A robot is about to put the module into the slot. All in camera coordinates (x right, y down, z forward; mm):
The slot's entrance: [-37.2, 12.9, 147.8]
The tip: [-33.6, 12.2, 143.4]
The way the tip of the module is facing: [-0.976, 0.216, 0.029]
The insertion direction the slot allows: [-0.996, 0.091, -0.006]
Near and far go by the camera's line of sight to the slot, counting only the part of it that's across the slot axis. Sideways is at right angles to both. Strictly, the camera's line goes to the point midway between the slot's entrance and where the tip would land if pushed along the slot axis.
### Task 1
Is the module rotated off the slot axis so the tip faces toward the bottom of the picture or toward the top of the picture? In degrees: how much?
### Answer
7.1 deg down

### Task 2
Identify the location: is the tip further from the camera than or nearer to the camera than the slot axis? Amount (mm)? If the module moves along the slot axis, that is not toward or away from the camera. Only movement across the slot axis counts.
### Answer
4 mm nearer

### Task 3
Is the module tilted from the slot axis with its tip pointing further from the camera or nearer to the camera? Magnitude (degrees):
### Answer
2.5 deg further
